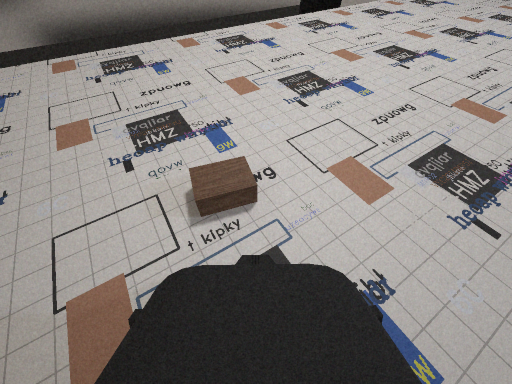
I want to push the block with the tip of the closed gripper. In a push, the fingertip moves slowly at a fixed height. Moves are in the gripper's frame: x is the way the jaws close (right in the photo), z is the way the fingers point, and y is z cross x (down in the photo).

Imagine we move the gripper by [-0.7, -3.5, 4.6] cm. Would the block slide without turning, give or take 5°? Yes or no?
No

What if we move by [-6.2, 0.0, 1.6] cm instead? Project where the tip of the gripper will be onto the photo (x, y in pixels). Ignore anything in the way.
[164, 247]
